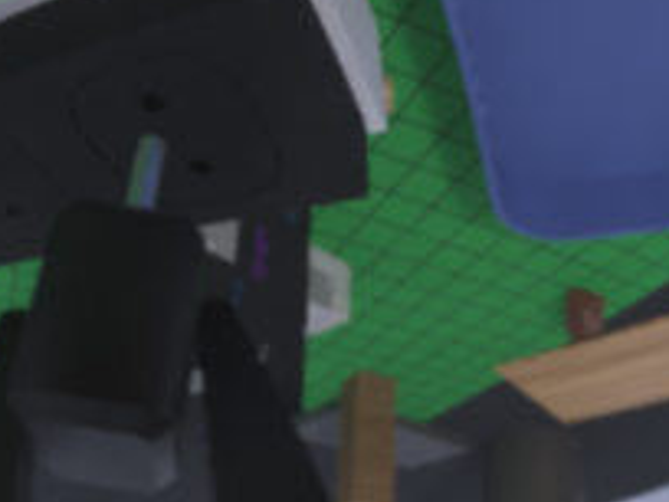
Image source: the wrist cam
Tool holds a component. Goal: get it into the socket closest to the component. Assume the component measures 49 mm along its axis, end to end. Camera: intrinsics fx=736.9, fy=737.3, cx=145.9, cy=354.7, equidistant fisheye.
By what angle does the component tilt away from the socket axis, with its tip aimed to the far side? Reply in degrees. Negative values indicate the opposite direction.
-1
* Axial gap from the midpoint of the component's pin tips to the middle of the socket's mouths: 13.4 mm
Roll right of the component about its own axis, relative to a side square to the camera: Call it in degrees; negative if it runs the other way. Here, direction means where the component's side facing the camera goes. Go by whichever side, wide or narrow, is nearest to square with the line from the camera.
-9
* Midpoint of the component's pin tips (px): (154, 178)
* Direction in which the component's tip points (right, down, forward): [0.17, -0.91, 0.38]
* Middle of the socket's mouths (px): (177, 138)
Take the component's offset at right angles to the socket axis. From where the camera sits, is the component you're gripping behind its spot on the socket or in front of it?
In front
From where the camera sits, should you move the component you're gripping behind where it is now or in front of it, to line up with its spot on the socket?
Behind
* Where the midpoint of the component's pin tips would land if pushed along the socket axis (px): (164, 119)
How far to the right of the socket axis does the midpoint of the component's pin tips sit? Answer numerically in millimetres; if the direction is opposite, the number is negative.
-2.8
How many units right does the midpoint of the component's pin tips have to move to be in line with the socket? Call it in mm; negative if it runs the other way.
2.8
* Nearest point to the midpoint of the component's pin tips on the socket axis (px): (169, 196)
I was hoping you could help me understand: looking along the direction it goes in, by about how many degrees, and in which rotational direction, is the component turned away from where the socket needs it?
27° clockwise
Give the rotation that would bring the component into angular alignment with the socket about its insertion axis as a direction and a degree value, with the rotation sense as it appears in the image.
anticlockwise 27 deg
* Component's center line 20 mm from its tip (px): (133, 281)
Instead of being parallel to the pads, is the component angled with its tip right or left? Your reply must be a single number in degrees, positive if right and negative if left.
12
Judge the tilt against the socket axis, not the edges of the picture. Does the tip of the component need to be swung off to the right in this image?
No.
